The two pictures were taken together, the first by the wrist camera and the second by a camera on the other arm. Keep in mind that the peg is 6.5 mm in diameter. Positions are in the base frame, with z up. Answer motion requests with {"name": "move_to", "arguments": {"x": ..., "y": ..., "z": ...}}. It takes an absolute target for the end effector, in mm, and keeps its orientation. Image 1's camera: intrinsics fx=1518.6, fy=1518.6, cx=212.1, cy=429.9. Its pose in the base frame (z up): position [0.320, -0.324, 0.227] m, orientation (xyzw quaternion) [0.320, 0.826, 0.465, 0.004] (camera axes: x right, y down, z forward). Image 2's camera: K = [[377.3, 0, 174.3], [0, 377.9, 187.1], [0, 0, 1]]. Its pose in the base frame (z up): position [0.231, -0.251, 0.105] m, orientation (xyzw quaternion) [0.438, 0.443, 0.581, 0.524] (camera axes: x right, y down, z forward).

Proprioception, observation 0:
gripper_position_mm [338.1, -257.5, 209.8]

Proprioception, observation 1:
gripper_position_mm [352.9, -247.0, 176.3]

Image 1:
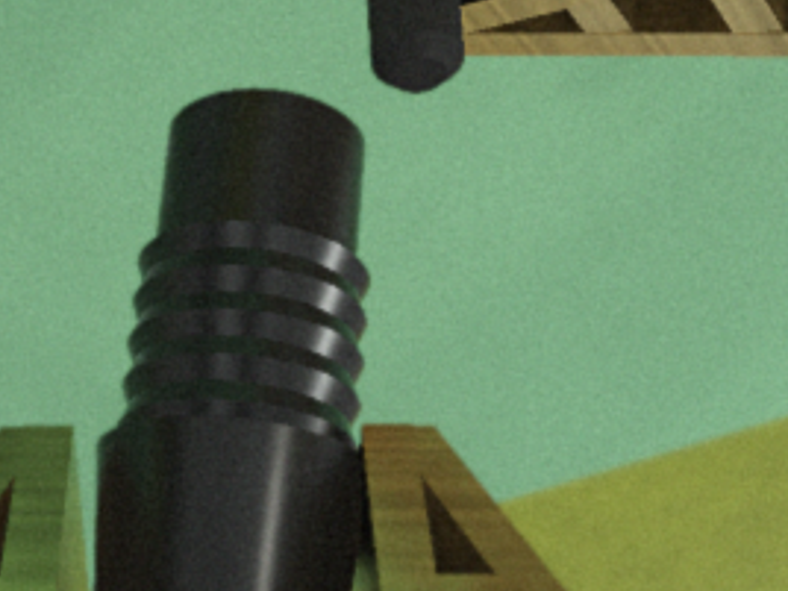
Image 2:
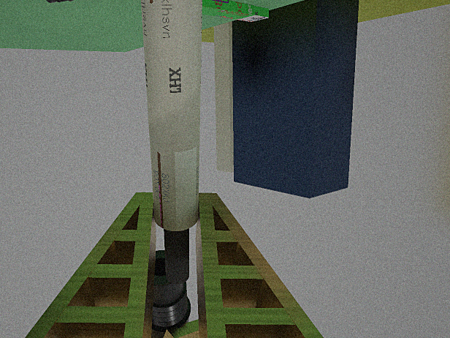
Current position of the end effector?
[352.9, -247.0, 176.3]

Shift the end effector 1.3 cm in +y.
{"name": "move_to", "arguments": {"x": 352.9, "y": -234.0, "z": 176.3}}
